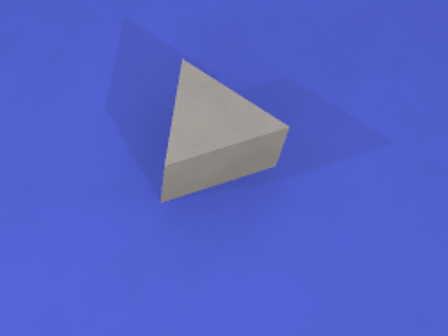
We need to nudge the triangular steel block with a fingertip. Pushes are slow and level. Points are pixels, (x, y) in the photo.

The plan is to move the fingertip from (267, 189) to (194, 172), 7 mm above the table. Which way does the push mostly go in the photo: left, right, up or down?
left

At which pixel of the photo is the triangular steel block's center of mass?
(207, 136)

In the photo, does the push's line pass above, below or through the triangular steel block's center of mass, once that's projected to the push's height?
Below it

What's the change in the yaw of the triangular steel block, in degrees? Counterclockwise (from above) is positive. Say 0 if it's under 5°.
-19
